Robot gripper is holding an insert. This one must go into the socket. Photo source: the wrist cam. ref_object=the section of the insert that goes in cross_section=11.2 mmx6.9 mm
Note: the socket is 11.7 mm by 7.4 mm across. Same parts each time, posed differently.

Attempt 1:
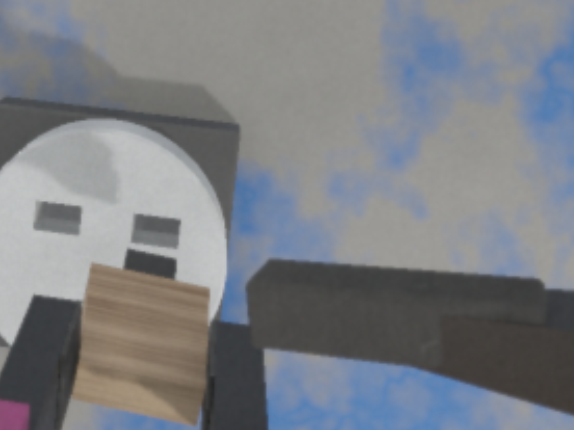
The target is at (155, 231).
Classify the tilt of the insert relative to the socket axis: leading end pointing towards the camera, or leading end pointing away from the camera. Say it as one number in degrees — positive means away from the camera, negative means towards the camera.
-9

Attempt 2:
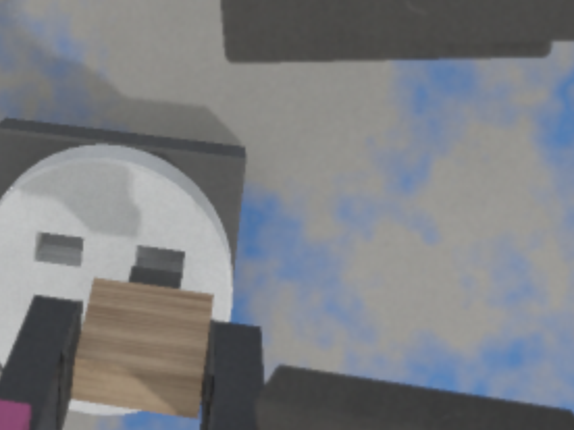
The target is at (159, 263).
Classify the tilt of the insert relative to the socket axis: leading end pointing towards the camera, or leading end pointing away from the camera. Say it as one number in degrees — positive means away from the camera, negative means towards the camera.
0

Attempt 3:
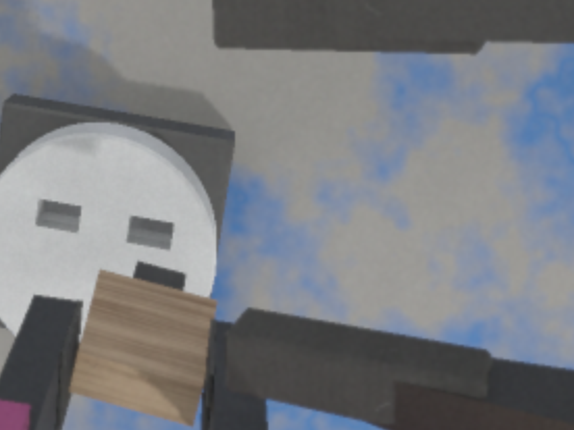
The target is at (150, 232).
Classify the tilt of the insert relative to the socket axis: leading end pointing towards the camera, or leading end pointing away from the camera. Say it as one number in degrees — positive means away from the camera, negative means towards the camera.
-1

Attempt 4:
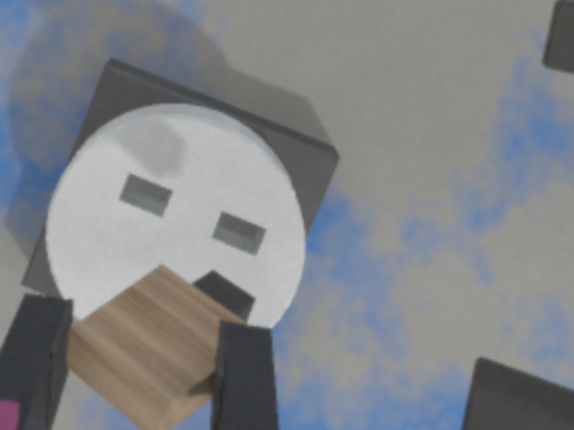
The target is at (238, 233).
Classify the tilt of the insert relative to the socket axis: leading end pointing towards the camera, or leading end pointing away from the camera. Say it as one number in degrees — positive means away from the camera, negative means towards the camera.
3

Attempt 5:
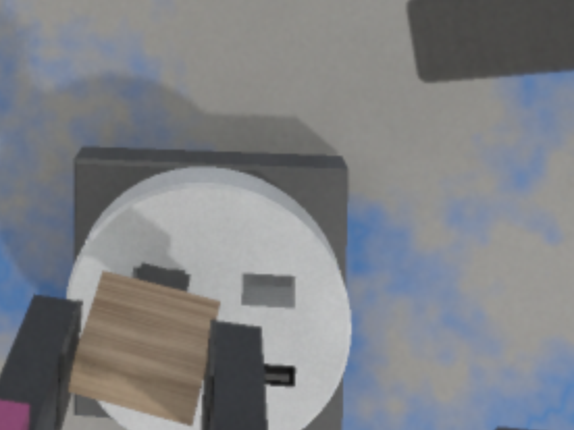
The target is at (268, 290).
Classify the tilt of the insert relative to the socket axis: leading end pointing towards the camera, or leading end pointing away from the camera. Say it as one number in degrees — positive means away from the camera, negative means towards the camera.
0

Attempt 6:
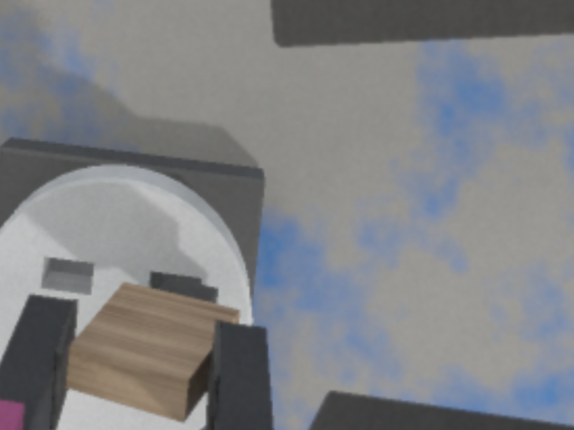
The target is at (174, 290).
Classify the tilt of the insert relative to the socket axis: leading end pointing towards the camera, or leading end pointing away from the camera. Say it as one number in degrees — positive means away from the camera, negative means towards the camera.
0

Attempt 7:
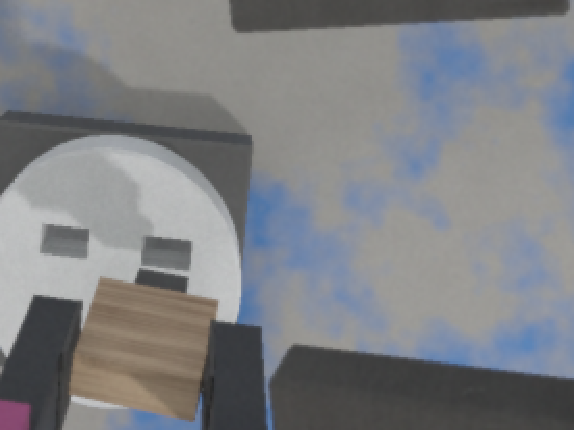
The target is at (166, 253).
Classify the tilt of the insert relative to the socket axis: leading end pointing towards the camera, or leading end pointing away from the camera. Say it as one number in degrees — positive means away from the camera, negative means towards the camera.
1
